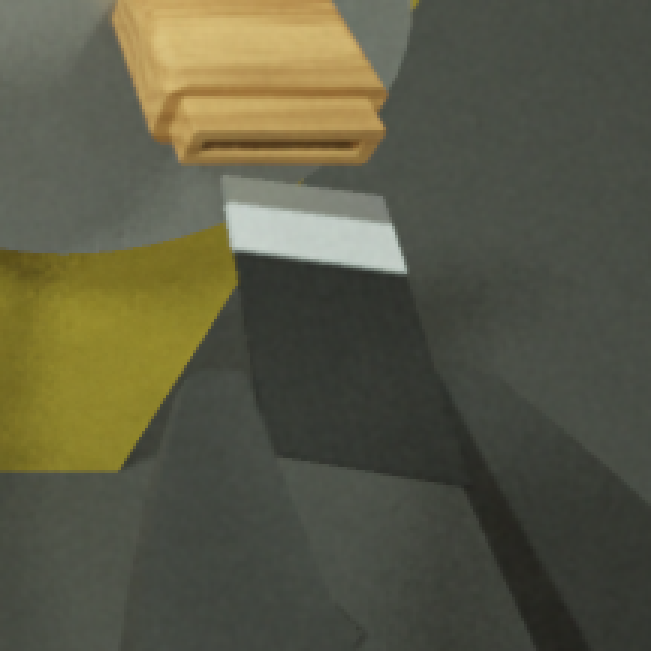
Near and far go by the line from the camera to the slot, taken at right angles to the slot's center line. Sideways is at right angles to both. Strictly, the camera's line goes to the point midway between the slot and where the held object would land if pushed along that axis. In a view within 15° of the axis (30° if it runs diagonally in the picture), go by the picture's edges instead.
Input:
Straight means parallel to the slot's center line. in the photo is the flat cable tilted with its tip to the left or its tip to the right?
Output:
right
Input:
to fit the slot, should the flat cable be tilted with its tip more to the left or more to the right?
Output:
left
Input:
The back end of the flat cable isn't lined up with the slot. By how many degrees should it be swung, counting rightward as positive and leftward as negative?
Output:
+9°
